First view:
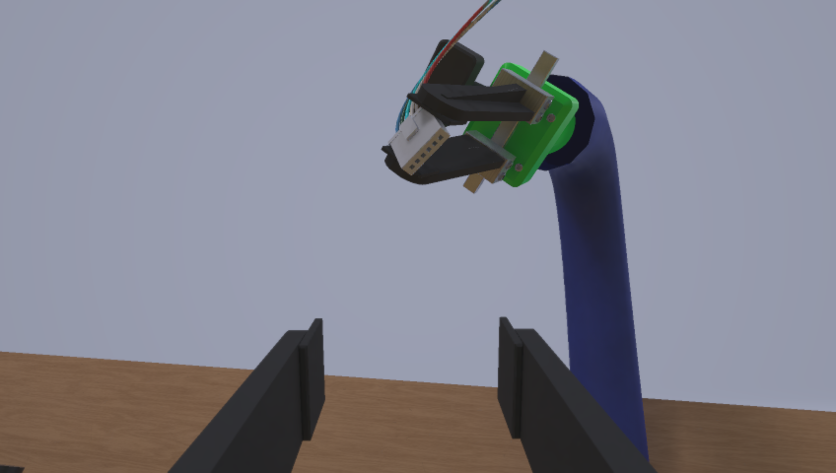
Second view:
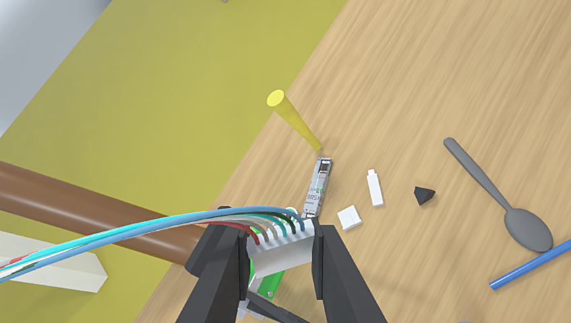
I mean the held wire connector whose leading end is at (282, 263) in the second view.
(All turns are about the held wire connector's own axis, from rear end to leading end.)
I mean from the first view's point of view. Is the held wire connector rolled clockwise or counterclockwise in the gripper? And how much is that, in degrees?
clockwise, 17°
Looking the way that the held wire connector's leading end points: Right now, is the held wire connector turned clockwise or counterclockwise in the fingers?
counterclockwise
